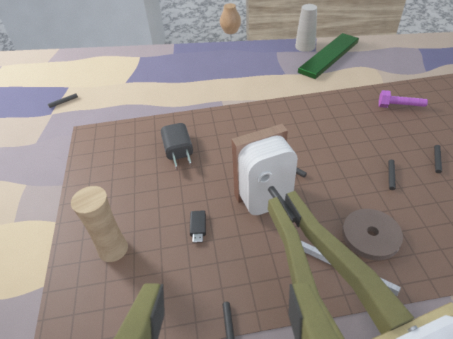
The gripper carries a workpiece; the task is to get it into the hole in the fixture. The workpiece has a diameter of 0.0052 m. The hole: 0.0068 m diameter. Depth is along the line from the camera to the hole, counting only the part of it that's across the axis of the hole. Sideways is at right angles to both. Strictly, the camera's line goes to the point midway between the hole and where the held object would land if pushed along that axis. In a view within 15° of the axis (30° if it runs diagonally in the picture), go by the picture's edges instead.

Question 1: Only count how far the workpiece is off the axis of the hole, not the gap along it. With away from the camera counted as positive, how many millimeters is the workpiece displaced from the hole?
1.8 mm
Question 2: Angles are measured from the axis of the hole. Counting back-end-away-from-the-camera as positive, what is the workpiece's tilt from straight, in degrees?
-5 degrees
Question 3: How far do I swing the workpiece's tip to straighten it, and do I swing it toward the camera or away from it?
5°, toward the camera
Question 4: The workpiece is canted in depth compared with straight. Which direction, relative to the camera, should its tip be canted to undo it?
Toward the camera
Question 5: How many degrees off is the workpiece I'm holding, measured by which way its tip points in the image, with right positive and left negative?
-2°
